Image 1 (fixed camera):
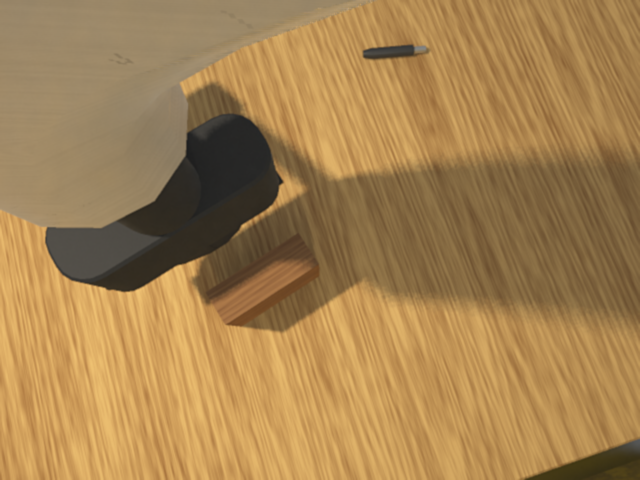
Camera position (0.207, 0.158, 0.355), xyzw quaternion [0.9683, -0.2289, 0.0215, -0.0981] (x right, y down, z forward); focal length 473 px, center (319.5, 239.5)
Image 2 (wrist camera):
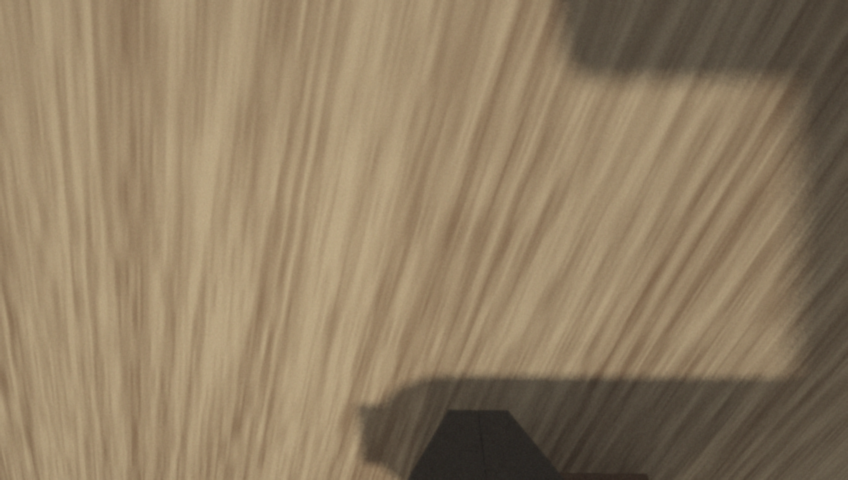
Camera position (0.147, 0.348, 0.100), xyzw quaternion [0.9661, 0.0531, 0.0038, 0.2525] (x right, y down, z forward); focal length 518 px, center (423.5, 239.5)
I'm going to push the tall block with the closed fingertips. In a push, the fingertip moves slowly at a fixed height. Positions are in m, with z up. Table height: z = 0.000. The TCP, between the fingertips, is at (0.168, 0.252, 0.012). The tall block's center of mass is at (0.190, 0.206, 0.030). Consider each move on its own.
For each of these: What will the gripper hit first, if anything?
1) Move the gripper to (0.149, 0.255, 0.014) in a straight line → Nothing
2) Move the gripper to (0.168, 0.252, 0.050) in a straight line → Nothing
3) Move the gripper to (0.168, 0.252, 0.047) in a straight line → Nothing
